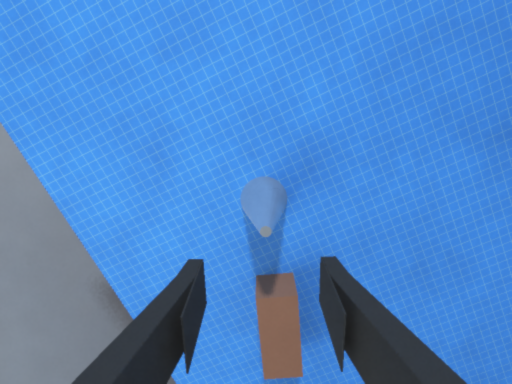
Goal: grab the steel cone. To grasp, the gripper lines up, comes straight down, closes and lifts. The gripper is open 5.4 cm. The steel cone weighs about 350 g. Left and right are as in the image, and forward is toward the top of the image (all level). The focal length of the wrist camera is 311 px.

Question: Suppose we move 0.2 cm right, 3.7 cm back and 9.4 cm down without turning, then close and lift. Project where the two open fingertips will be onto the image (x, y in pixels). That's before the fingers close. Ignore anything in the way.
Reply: (229, 259) and (297, 258)

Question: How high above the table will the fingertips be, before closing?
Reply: 4.9 cm

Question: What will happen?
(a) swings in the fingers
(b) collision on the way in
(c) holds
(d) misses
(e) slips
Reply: d
